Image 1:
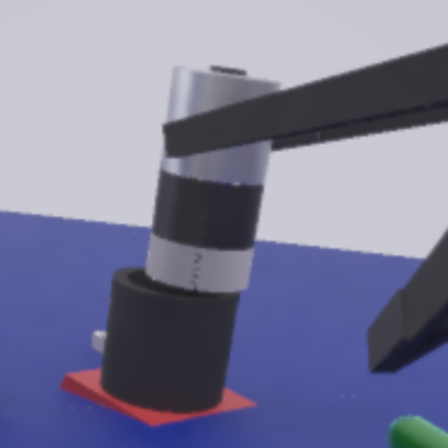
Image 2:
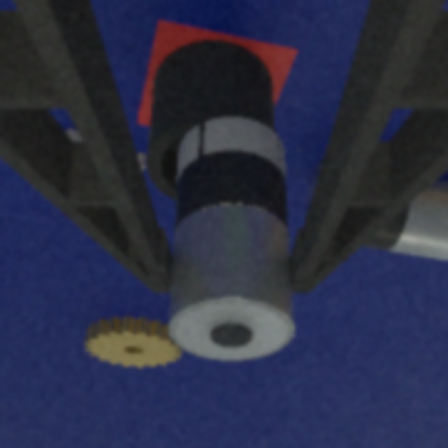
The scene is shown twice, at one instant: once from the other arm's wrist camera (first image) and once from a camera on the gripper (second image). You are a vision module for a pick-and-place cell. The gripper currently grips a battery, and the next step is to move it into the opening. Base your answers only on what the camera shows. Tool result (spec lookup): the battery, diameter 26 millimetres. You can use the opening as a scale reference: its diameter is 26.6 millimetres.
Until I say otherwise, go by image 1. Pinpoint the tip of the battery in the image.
(196,279)
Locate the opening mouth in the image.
(176,282)
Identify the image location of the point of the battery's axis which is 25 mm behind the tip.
(211,179)
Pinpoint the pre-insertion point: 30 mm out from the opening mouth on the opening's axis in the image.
(193,167)
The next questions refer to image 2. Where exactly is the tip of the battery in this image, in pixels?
(231,155)
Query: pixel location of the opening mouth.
(211,168)
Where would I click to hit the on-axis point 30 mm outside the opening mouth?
(209,263)
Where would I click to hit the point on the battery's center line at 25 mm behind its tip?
(231,236)
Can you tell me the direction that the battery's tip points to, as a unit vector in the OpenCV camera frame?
[0.00, -0.83, 0.55]
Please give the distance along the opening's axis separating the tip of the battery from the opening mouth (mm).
3.9
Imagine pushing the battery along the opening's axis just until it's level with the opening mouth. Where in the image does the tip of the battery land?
(231,143)
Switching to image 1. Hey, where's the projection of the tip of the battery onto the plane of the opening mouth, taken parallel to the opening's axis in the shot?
(194,294)
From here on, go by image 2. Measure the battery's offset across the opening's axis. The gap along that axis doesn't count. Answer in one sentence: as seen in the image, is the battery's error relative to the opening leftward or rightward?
Its error is rightward.
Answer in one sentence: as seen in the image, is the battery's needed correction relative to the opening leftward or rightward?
Its needed correction is leftward.
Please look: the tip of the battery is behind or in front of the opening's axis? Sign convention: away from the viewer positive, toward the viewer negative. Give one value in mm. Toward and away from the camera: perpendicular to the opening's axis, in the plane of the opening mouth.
-9.2
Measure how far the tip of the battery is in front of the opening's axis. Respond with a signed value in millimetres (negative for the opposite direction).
9.2
